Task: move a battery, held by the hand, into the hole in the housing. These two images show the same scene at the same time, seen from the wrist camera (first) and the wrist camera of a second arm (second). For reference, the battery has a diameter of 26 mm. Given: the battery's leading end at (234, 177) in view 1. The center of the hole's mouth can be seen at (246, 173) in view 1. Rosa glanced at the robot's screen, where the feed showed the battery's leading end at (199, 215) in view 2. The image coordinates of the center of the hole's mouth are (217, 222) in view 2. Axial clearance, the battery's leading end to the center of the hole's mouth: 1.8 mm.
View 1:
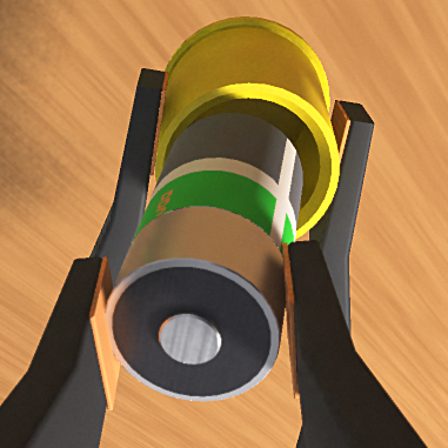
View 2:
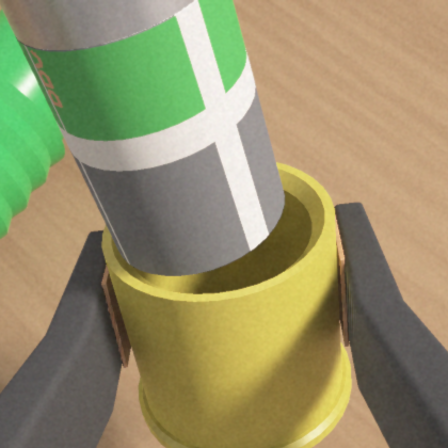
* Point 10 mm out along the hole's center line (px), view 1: (248, 197)
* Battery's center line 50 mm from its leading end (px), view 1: (190, 335)
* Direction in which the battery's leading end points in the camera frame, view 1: [0.17, -0.60, 0.78]
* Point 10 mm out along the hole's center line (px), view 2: (207, 165)
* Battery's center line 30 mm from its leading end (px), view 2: (130, 30)
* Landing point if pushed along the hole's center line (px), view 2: (201, 225)
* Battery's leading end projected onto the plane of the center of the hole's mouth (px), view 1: (234, 172)
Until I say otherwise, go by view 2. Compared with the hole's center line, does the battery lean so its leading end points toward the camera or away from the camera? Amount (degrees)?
Away, 2.1°
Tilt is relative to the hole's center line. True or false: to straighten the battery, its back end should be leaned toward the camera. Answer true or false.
false
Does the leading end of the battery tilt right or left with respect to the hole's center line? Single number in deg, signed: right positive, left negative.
7.8
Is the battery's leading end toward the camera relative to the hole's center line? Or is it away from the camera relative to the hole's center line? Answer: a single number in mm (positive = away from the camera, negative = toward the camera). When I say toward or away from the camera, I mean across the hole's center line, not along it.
0.0
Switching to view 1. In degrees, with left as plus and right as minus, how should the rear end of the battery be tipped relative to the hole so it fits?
-7.9°
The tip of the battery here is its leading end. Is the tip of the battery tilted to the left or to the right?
The tip is tilted to the right.
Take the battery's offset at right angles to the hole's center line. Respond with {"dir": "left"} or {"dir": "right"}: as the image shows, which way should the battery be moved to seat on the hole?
{"dir": "right"}
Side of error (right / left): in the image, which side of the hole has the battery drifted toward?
Left
